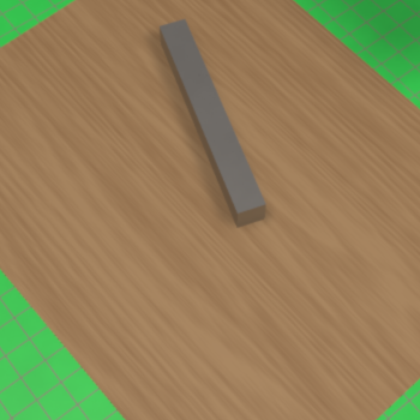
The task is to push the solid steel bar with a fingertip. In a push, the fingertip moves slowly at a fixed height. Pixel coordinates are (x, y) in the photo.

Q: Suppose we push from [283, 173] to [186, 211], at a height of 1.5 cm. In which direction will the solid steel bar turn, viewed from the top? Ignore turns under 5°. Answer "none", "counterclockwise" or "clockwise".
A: clockwise
